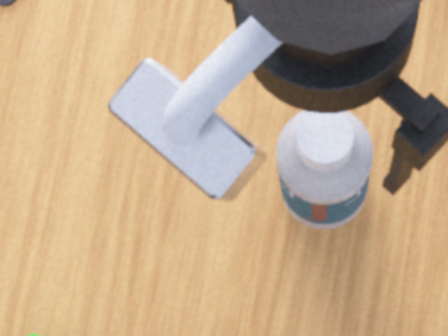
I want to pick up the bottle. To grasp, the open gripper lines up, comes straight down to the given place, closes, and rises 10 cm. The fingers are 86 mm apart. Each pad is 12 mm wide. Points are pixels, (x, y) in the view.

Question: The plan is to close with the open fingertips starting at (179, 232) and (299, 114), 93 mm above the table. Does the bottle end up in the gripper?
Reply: No.
